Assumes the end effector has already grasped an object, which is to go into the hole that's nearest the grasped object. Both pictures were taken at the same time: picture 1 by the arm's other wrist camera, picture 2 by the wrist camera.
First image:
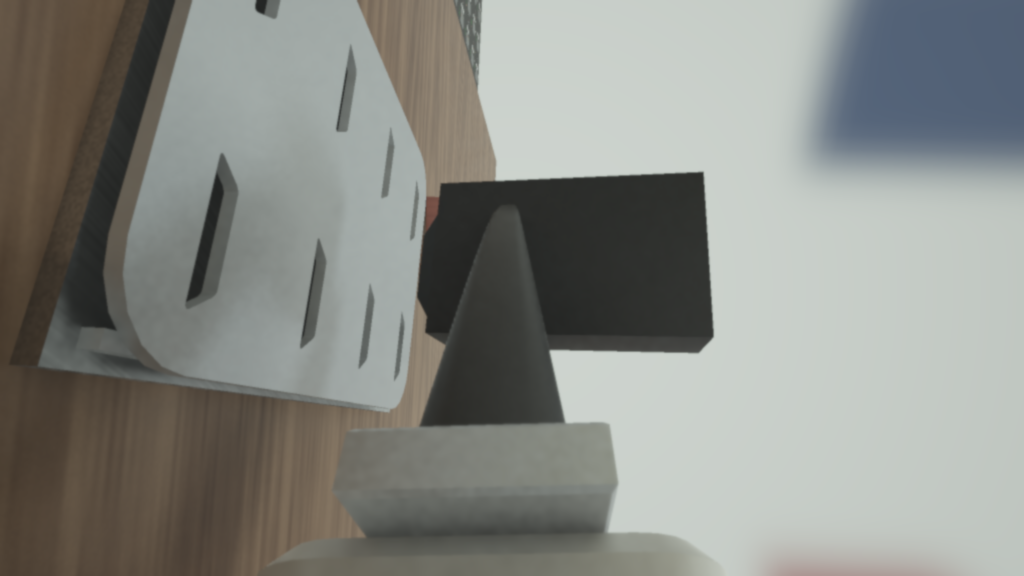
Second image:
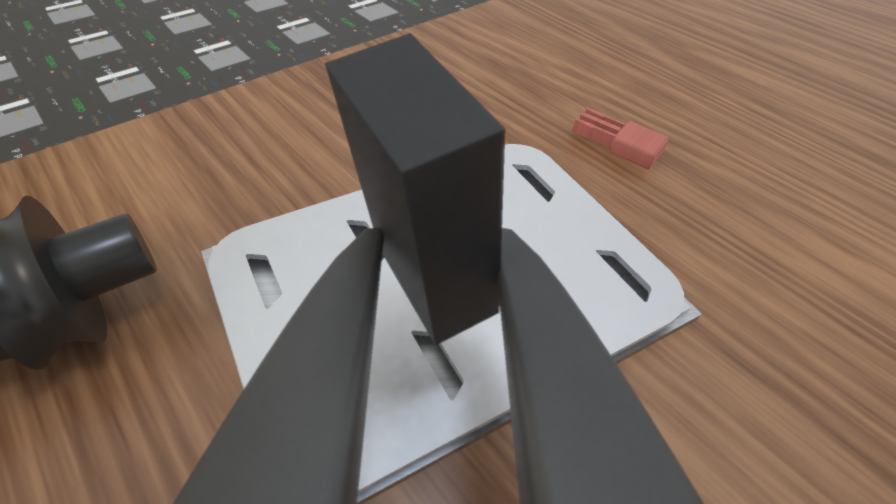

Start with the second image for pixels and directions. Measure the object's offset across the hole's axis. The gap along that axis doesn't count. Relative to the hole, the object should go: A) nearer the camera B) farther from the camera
A
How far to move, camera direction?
9 mm toward the camera.
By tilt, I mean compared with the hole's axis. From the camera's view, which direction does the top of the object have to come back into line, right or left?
Right
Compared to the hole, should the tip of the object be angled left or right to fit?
Left.
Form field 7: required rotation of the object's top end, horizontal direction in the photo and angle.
Right, 6.7°
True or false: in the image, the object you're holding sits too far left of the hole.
True
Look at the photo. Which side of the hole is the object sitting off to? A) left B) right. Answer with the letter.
A
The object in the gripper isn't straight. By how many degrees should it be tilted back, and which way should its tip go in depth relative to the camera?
4.1°, tip toward the camera
